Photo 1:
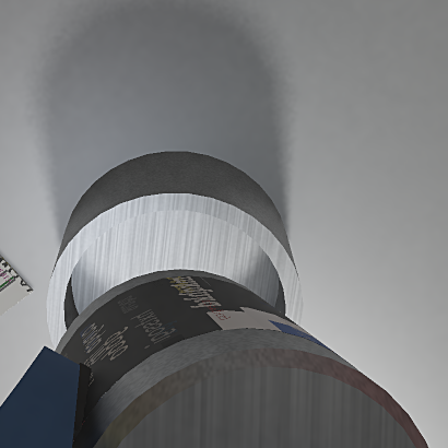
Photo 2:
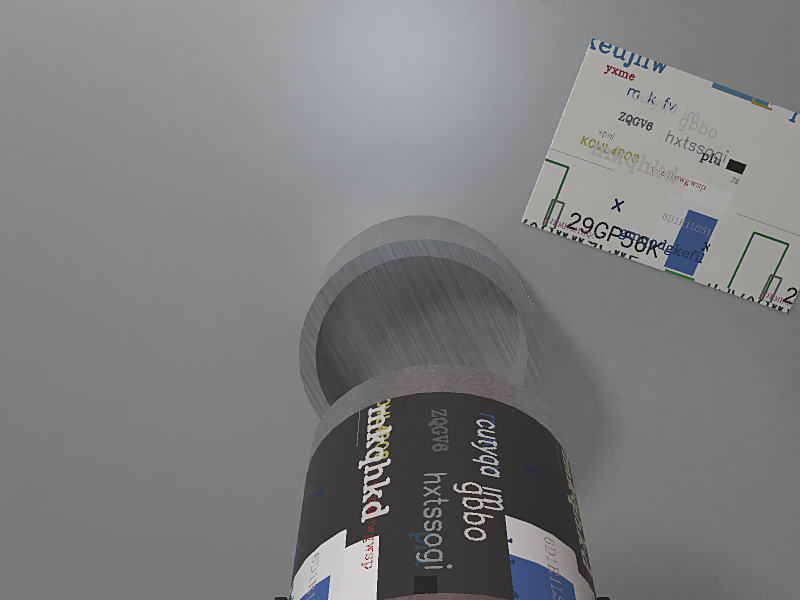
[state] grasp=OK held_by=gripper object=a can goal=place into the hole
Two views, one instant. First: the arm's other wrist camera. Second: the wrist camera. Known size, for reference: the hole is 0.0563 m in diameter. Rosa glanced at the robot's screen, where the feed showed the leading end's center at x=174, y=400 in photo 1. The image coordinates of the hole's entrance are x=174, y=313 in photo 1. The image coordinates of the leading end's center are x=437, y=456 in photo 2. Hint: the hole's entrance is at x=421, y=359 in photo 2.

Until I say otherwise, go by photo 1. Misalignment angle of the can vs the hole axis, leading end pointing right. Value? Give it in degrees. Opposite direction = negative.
-10

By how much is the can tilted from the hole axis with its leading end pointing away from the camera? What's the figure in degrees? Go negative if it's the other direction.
16

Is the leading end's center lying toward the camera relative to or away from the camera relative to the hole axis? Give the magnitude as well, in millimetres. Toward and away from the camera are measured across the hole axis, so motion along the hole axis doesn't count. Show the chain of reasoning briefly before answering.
Photo 1: leading end at x=174, y=400, hole at x=174, y=313
Photo 2: leading end at x=437, y=456, hole at x=421, y=359
Let g be the gap along the axis, d the offset away from photo 1's camera, and s the offset to the right in photo 1
s ≈ 0.3 mm
In photo 1 it looks 17.3 mm out along the axis: 0.47 g + 0.88 d = 17.3
In photo 2 it looks 20.9 mm out along the axis: 0.35 g - 0.82 d + 0.45 s = 20.9
Solving: g = 46.8 mm, d = -5.3 mm
So: 5.3 mm toward

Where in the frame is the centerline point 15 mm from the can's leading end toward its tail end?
x=189, y=424

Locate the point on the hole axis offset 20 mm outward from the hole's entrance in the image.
x=174, y=354

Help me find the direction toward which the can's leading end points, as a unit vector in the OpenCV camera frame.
[-0.18, -0.02, 0.98]

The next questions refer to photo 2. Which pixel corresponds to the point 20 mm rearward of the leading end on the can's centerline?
x=439, y=530

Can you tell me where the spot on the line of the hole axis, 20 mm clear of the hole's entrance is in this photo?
x=423, y=387

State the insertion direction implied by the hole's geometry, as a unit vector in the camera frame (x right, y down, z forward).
[0.00, -0.29, 0.96]

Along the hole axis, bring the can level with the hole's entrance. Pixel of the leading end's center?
x=431, y=375

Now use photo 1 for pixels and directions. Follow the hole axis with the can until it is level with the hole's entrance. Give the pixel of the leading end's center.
x=176, y=294

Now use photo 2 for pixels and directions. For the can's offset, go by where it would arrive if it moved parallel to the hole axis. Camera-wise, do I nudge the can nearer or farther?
nearer

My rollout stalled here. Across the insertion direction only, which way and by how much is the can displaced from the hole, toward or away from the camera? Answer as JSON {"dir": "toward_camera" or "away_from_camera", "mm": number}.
{"dir": "away_from_camera", "mm": 4.9}
